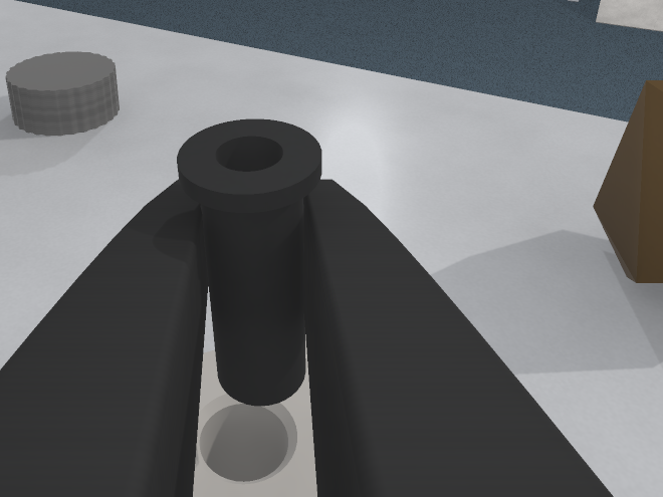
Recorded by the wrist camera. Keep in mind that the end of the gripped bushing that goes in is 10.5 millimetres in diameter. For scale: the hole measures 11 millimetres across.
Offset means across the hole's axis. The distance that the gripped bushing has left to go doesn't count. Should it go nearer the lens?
Yes
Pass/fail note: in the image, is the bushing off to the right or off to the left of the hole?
Off to the right
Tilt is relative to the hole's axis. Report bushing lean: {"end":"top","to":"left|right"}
{"end":"top","to":"left"}
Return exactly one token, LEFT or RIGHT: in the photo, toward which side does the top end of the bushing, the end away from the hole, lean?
LEFT
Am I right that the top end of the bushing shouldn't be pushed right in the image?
No
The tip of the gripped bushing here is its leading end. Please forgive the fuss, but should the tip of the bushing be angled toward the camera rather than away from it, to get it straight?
Yes
